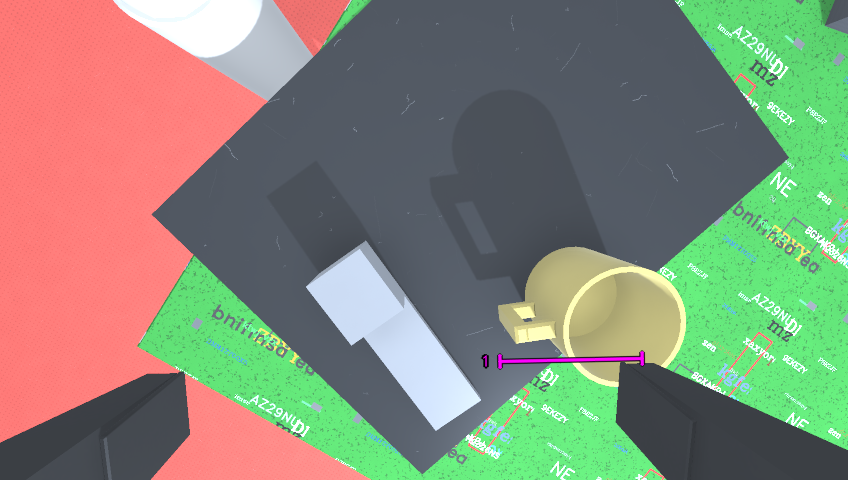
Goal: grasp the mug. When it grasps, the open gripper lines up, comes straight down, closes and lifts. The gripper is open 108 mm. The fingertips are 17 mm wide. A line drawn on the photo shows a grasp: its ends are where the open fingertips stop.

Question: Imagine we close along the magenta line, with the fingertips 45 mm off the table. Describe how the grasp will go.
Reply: A finger catches its edge, and pushes it aside.

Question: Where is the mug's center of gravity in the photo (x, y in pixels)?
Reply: (582, 306)
